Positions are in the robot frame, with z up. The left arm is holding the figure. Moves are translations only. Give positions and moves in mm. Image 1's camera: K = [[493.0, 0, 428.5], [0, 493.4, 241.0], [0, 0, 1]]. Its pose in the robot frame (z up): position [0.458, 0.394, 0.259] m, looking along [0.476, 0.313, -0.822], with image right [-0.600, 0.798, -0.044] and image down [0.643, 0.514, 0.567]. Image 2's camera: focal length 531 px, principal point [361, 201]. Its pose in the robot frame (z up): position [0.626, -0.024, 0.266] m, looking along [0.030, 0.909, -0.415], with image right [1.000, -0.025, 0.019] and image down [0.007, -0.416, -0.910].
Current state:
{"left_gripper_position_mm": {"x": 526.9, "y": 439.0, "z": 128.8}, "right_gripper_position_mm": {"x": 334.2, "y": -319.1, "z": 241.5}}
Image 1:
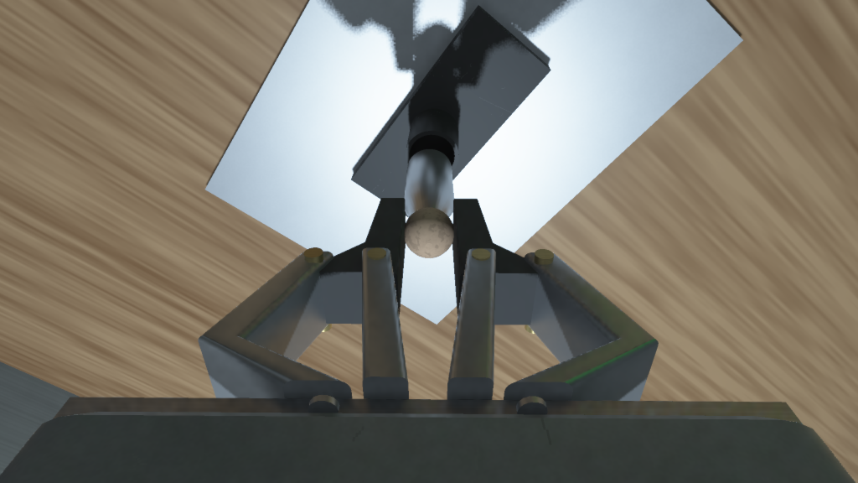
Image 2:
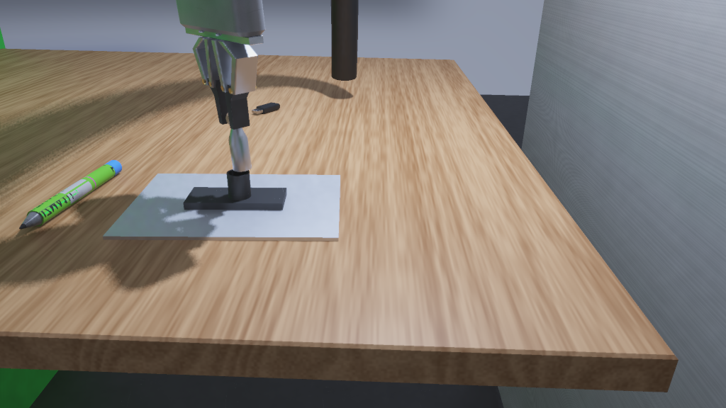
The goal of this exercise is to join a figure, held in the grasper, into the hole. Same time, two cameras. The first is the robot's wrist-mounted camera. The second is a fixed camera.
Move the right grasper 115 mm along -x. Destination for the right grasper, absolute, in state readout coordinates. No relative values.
{"x": 219.2, "y": -319.1, "z": 241.5}

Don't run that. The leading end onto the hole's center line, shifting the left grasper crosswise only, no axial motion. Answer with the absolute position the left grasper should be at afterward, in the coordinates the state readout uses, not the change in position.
{"x": 522.9, "y": 437.0, "z": 128.8}
